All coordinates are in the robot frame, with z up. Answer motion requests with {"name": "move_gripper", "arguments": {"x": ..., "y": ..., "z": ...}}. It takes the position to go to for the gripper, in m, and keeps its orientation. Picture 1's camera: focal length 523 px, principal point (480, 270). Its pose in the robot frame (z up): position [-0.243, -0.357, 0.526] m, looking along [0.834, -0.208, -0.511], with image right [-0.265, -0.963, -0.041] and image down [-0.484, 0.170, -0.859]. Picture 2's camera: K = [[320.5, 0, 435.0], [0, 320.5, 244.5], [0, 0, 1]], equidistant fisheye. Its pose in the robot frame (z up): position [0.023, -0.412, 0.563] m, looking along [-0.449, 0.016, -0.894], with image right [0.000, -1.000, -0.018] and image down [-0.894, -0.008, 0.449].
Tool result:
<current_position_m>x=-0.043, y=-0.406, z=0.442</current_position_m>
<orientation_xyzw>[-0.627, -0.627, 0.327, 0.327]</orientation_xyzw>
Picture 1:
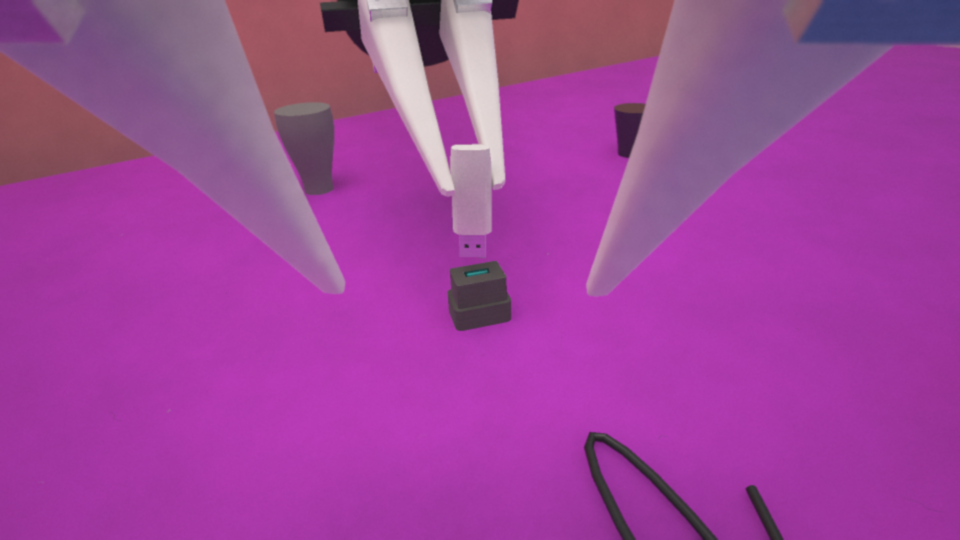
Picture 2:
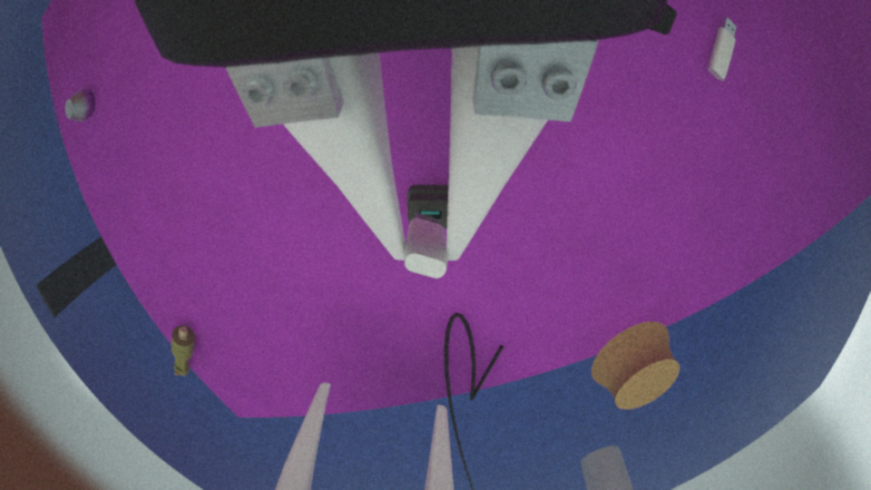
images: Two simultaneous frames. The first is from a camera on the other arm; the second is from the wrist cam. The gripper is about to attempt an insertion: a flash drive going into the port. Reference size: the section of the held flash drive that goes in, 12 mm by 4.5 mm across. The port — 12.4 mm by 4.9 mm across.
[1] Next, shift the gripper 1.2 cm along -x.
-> {"name": "move_gripper", "arguments": {"x": -0.055, "y": -0.406, "z": 0.442}}
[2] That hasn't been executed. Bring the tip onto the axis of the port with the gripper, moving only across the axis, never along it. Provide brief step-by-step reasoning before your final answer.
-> Now at x=-0.043, y=-0.406, z=0.442
Move by x=-0.001, y=-0.002, z=0.000
x: -0.043 - 0.001 = -0.044
y: -0.406 - 0.002 = -0.408
z: 0.442 + 0.000 = 0.442
Answer: {"name": "move_gripper", "arguments": {"x": -0.044, "y": -0.408, "z": 0.442}}
